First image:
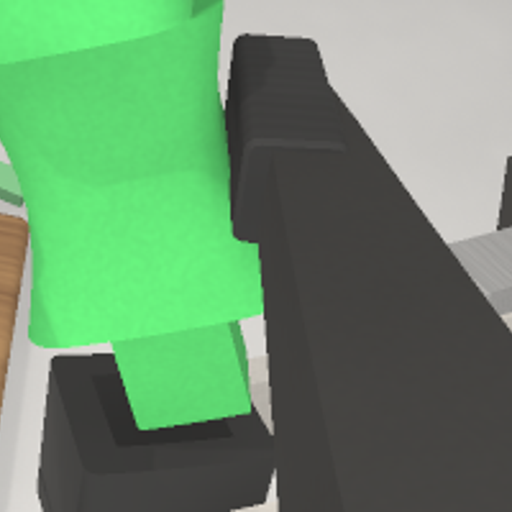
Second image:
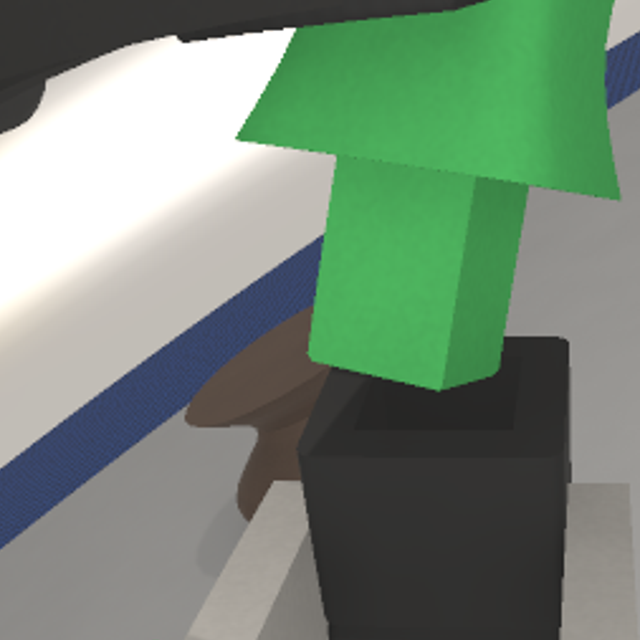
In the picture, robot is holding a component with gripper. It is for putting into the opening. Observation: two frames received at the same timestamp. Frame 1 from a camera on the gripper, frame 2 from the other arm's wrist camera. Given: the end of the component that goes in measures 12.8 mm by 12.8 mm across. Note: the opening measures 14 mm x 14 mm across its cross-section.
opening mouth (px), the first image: (160, 406)
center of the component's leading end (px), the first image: (196, 393)
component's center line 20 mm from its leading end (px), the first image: (156, 252)
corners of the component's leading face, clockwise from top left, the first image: (148, 374), (245, 357), (249, 412), (142, 430)
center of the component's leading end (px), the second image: (405, 368)
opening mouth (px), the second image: (442, 391)
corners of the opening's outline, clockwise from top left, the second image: (380, 357), (522, 356), (512, 430), (353, 429)
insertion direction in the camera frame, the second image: [0.00, 0.88, 0.48]
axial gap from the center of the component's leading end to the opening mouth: 4.0 mm
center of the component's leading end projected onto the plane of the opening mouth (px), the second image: (408, 408)
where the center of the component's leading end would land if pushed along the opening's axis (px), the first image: (191, 417)
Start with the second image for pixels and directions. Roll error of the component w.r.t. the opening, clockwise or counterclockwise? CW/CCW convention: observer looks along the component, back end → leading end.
clockwise
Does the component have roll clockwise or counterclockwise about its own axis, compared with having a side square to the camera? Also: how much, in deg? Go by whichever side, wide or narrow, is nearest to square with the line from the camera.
24.4 degrees clockwise
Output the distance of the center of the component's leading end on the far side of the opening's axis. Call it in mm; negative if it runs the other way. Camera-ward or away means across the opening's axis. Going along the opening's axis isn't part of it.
-2.6
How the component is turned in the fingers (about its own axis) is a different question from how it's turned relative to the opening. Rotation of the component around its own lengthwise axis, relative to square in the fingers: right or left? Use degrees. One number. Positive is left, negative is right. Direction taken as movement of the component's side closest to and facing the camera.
1.7
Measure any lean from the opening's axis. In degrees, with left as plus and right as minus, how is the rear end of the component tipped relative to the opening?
-13.0°
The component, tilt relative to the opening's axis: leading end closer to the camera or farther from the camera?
closer
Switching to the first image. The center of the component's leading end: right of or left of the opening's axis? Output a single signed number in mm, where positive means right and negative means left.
3.9
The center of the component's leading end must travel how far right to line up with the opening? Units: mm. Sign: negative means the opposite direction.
-3.9
